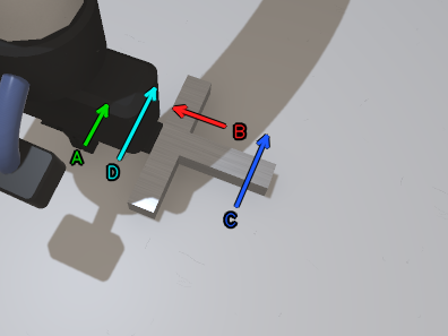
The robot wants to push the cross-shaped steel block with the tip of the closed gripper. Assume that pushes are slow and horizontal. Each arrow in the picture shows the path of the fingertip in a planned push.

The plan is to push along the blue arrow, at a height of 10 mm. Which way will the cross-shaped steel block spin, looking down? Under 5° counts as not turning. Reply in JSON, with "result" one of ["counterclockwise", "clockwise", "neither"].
{"result": "counterclockwise"}
